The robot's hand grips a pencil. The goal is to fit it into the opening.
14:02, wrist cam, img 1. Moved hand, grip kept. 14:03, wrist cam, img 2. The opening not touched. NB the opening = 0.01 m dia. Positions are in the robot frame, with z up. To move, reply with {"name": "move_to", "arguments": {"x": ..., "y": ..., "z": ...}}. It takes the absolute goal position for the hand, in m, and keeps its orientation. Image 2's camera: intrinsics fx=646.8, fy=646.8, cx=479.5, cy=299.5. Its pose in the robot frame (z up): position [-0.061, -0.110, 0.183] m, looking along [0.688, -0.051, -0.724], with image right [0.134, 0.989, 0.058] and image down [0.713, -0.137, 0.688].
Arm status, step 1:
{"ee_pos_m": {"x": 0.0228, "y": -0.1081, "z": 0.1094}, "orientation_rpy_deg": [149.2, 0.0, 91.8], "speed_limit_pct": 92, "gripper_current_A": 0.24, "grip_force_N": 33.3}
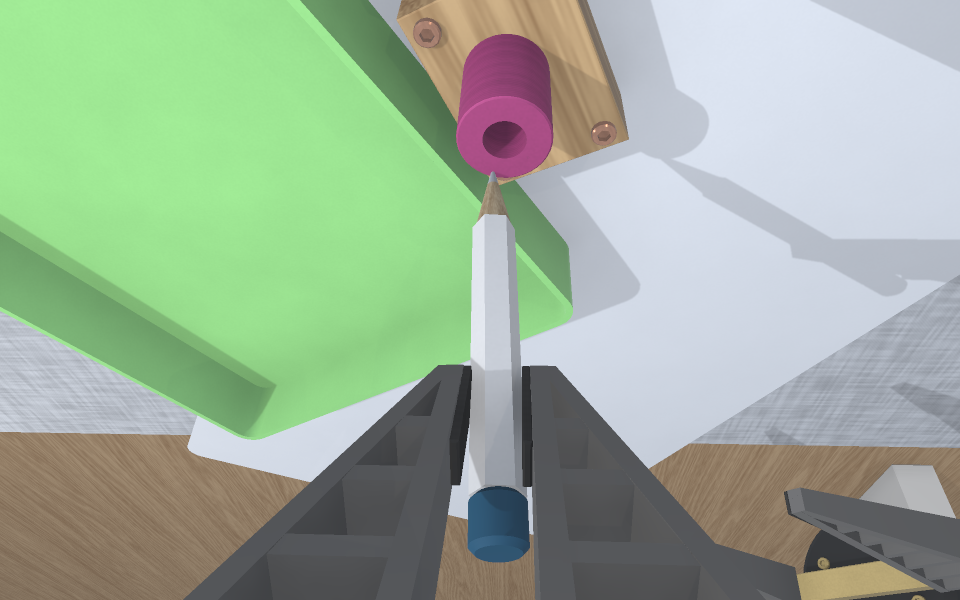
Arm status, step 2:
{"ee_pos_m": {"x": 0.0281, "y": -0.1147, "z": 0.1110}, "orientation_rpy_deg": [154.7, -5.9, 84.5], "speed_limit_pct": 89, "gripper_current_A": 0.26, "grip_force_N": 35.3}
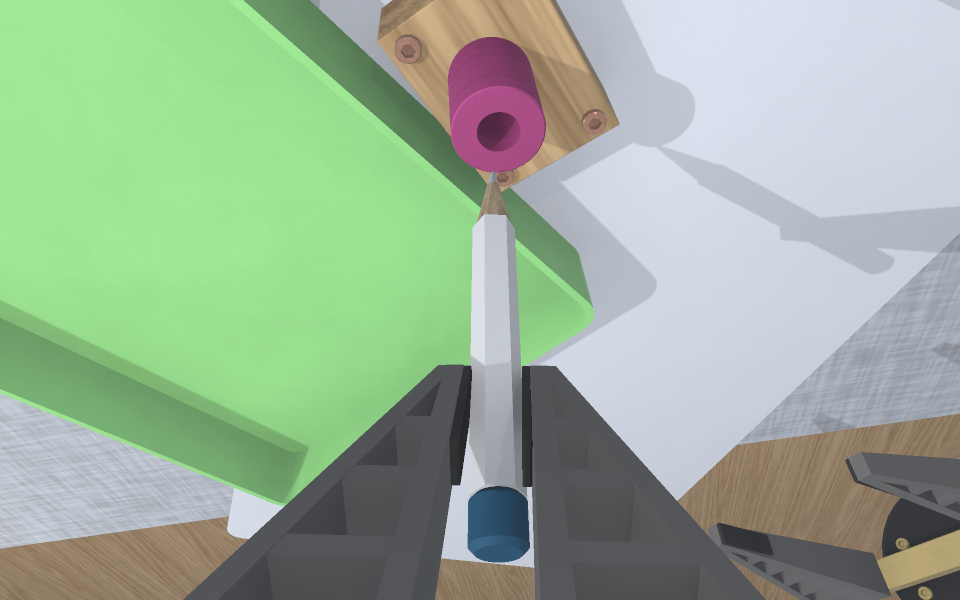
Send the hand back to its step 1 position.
{"name": "move_to", "arguments": {"x": 0.0228, "y": -0.1081, "z": 0.1094}}
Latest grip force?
35.3 N
